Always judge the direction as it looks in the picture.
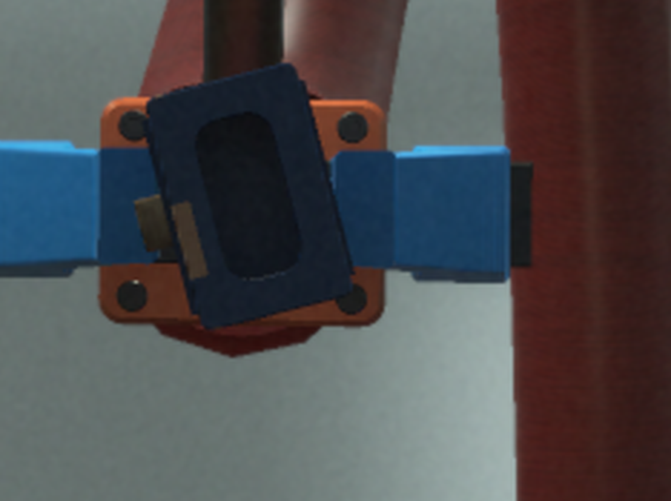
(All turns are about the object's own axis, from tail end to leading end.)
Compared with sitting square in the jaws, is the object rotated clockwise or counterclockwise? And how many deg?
15 degrees counterclockwise
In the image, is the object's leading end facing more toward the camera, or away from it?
toward
